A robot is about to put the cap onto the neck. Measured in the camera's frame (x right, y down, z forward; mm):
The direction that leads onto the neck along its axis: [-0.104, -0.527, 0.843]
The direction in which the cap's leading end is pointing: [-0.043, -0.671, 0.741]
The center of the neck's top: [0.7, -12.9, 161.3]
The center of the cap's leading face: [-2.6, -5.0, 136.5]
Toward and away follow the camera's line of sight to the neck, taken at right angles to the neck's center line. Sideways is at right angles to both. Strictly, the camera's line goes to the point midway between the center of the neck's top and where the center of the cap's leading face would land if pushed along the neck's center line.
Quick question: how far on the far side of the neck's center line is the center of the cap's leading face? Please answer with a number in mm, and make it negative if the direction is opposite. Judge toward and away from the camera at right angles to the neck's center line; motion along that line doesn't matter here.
-7
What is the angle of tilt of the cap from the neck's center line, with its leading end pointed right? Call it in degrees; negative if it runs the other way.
5
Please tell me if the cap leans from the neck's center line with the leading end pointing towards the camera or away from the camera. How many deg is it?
9° towards
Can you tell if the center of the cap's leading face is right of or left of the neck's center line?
Left
